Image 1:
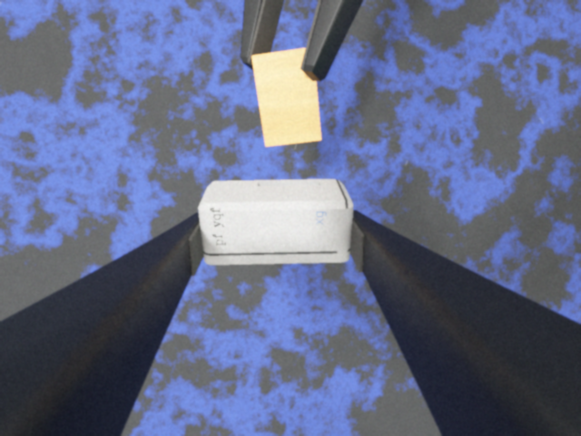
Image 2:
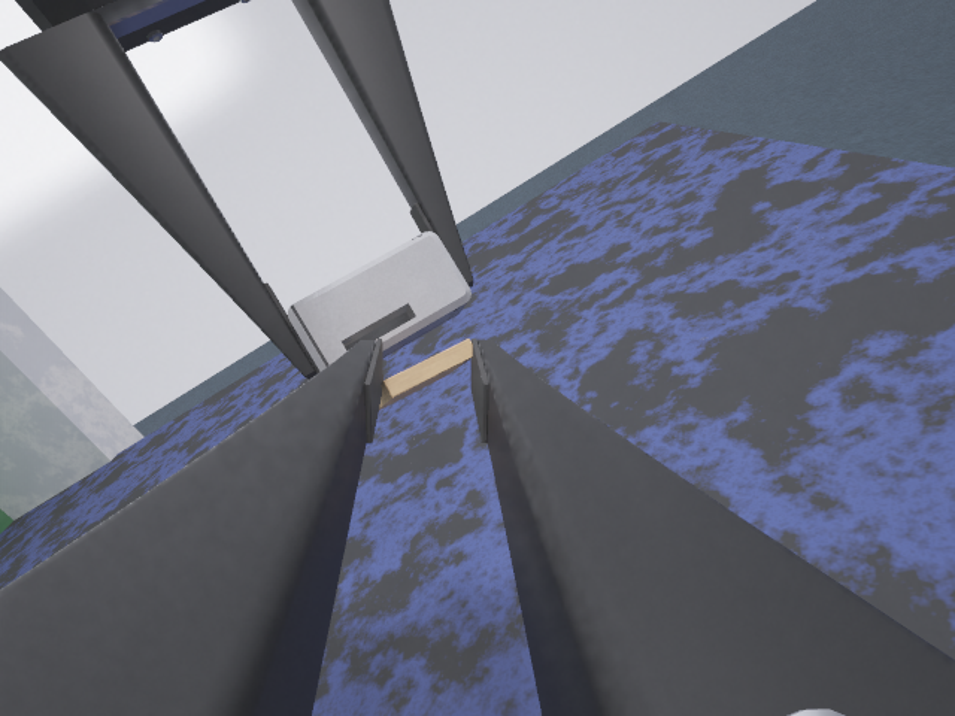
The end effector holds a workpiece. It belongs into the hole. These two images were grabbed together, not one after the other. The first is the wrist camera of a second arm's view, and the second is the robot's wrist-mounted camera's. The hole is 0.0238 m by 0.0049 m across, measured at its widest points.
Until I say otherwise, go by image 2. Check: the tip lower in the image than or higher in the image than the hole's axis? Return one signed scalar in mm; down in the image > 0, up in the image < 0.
18.8
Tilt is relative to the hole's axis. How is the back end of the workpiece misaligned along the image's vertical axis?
Tilted up
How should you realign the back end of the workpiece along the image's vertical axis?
Tilt it down
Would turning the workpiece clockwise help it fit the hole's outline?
No.
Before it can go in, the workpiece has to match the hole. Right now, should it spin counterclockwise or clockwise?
counterclockwise
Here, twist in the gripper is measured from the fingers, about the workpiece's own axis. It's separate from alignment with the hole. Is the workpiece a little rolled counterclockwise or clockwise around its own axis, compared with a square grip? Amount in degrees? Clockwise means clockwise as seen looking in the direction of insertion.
28 deg counterclockwise
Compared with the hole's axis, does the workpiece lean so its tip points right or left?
Left
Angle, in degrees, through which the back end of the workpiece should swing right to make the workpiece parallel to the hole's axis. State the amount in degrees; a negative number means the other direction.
-6
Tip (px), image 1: x=293, y=142
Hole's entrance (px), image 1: x=288, y=183
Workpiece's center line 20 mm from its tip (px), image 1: x=287, y=92
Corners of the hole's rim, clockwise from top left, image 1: x=257, y=181, x=318, y=180, x=320, y=185, x=257, y=186
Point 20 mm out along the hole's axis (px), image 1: x=288, y=131
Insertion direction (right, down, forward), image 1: [0.01, 0.91, 0.42]
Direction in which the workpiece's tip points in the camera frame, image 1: [0.13, 0.90, 0.42]
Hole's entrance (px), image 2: x=379, y=328
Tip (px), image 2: x=407, y=387
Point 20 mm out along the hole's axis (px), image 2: x=379, y=316
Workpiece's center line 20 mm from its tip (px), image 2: x=420, y=377
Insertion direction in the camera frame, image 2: [-0.14, 0.12, 0.98]
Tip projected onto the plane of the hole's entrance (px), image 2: x=405, y=390
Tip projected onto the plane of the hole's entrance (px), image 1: x=293, y=167
